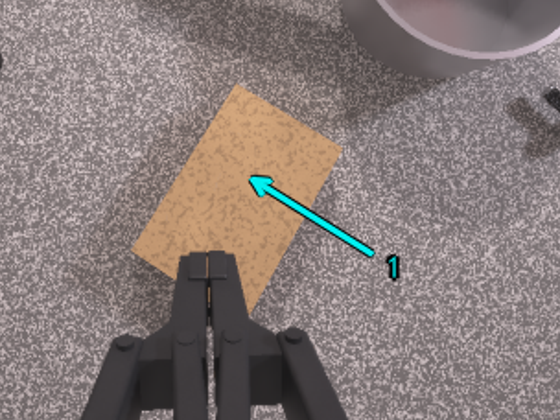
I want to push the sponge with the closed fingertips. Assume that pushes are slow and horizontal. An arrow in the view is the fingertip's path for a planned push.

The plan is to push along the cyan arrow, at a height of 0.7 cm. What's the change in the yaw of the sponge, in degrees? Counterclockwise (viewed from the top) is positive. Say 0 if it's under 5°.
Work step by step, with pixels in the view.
The push goes from (371, 253) to (253, 179).
In the view, it goes mostly left.
The center of mass is at (238, 199).
The push's line passes above the center of mass.
Pushing left, above the center of mass, turns it counterclockwise.
Answer: 17
